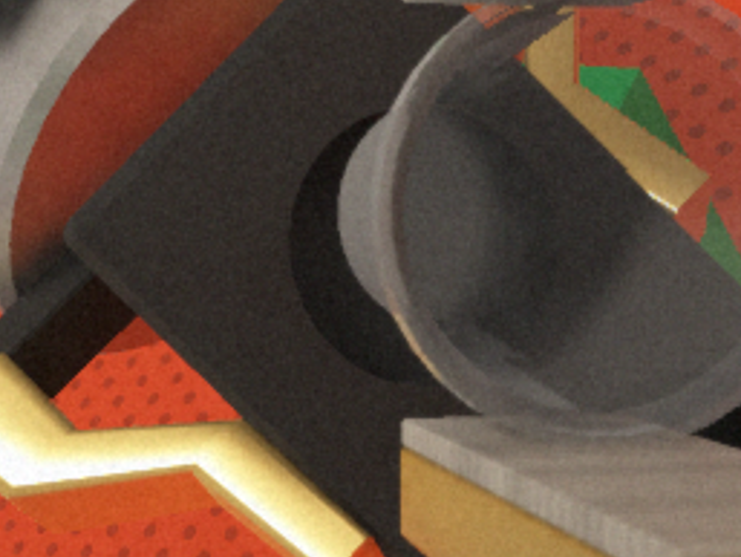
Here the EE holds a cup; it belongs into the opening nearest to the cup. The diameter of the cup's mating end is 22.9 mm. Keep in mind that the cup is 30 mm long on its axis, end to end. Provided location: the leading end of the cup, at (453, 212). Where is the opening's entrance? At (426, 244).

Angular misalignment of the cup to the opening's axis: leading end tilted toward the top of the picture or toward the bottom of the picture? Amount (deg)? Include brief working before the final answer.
Leading end at (453, 212)
30 mm back along its center line: (610, 210)
If it were straight, that would be at (618, 174)
The difference has a component of 33.7 px toward the bottom of the picture
At about 13.95 px/mm, that's 33.7 / 13.95 = 2.4 mm
Its tail end leans asin(2.4 / 30) = 5° that way, so its leading end points toward the top of the picture
Answer: up, 5°
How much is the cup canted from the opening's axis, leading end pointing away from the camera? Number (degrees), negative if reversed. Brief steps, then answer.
If it were straight, the cup would be seen about 23° from end-on
It's seen about 21° from end-on
Its tail end leans 23 - 21 = 2° nearer to the camera, so its leading end points further from the camera
Answer: 2
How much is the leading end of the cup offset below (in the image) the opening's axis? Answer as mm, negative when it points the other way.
-2.7
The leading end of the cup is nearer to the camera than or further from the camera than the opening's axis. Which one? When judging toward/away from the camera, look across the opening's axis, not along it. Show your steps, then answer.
Leading end at (453, 212), opening at (426, 244)
Gap along the axis ≈ 22.2 mm
Pushed straight in, it lands at (376, 230)
Its miss has a component of 45.2 px nearer to the camera
Scale that way ≈ 8.38 px/mm
Offset = 45.2 / 8.38 = 5.4 mm
Answer: nearer
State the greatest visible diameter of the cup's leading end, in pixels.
238 px
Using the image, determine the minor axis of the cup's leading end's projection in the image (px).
227 px
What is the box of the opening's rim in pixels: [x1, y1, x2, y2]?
[289, 106, 558, 386]
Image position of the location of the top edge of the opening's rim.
(396, 107)
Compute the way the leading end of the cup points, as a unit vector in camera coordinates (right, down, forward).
[-0.12, 0.01, 0.99]
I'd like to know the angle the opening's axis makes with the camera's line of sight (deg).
22°
